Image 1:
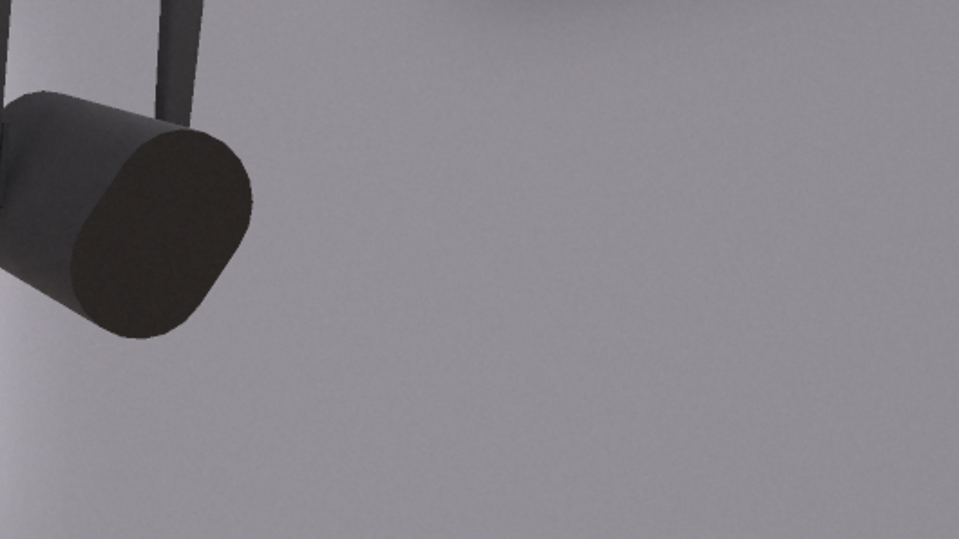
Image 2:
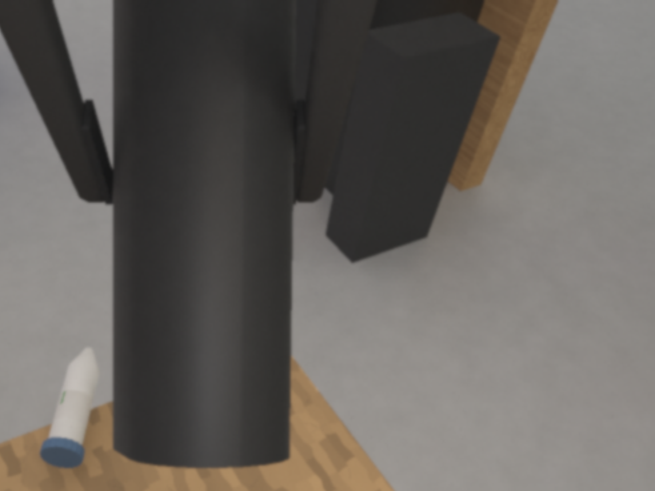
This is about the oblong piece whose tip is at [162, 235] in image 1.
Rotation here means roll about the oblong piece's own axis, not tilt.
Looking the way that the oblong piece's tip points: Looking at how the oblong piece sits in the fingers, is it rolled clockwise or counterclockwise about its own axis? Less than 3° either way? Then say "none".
Counterclockwise
